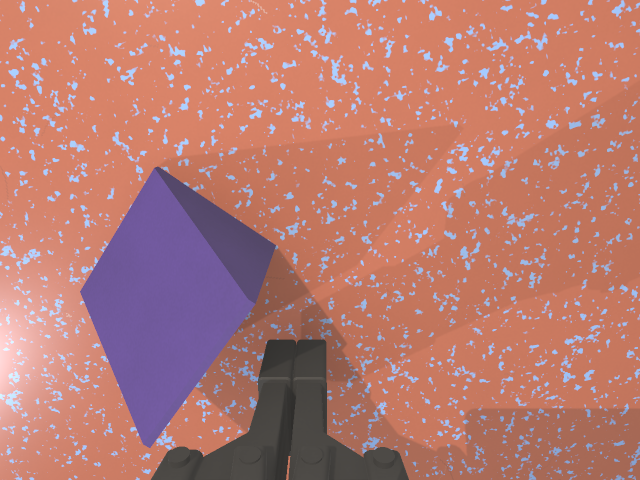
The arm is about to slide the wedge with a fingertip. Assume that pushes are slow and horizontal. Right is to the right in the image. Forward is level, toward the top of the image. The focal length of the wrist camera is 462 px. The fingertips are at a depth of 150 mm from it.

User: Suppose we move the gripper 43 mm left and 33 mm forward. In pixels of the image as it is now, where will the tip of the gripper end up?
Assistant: (153, 278)

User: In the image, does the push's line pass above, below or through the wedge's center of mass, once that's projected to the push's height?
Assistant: Below it

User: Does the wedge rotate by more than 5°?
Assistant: Yes.

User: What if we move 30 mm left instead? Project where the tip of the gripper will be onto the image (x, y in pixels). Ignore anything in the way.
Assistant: (206, 374)
